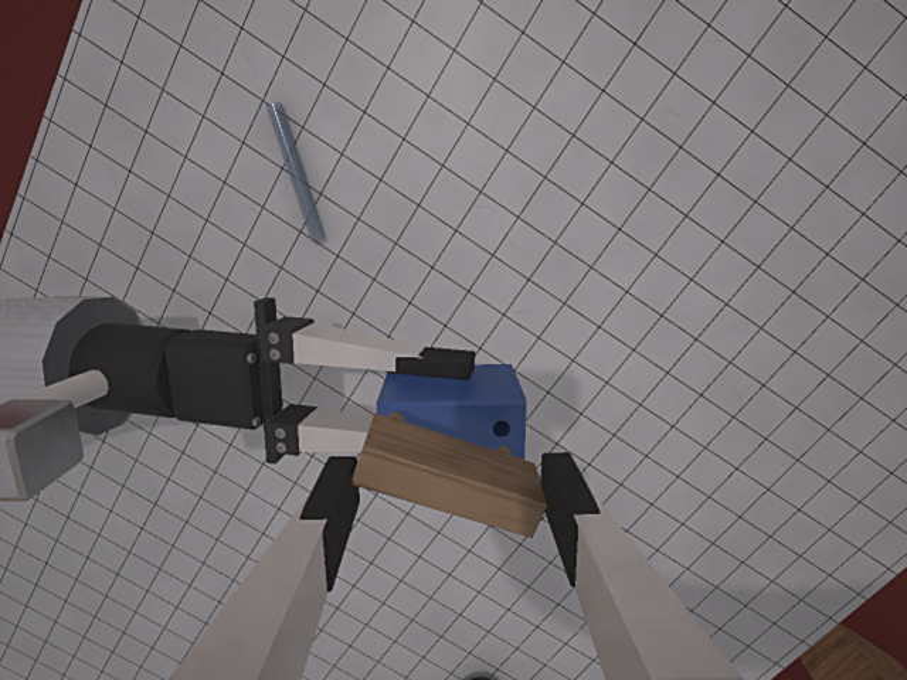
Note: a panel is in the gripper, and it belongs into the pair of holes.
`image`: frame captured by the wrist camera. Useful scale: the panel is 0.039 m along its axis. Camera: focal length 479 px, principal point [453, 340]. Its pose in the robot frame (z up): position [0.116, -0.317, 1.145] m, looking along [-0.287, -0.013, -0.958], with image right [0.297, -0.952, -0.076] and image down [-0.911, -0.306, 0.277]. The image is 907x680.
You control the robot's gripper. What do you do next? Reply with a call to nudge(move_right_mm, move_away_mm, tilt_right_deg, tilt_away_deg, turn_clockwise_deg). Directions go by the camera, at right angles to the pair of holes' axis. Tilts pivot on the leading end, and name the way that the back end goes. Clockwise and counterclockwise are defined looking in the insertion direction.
nudge(0.2, 4.6, 0, 0, -20)

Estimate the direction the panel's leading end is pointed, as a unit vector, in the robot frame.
[-0.04, 0.08, -1.00]

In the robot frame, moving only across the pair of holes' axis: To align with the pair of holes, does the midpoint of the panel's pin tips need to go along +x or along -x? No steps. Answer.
-x

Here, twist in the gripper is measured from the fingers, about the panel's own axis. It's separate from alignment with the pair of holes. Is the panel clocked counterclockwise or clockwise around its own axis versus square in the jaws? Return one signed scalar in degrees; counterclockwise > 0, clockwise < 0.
-20

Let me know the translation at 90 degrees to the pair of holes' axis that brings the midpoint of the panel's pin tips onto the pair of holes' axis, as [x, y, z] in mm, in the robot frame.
[-4.3, -1.6, 0.0]

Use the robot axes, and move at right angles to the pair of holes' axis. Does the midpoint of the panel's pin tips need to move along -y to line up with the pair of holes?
yes
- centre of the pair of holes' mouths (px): [449, 429]
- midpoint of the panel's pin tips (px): [449, 436]
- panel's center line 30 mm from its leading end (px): [450, 479]
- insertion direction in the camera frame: [-0.02, -0.27, 0.96]
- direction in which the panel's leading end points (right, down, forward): [-0.02, -0.27, 0.96]
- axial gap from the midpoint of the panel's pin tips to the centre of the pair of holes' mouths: 15 mm
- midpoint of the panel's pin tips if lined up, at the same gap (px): [450, 447]
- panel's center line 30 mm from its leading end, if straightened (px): [450, 479]
